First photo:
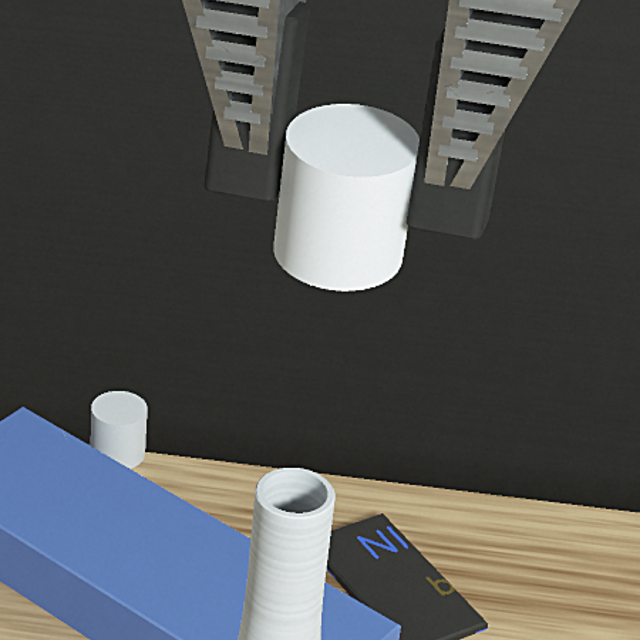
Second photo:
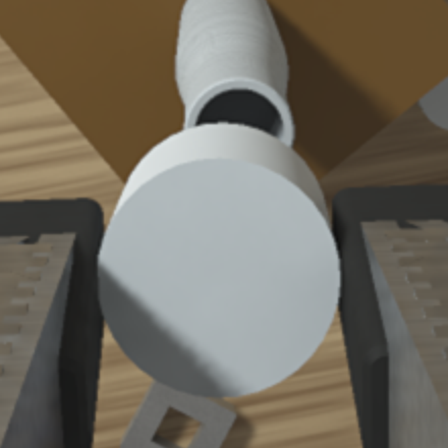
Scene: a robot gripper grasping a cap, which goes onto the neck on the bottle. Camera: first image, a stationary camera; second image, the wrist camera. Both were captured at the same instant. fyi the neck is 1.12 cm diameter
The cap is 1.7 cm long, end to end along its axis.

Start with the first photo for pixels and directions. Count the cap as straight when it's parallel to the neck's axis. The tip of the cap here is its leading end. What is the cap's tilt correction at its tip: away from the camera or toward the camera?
The tip needs 2° toward the camera.

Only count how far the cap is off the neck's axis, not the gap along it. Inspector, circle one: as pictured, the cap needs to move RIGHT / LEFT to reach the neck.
Left

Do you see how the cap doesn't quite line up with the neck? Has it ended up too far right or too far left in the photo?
It's ended up too far right.
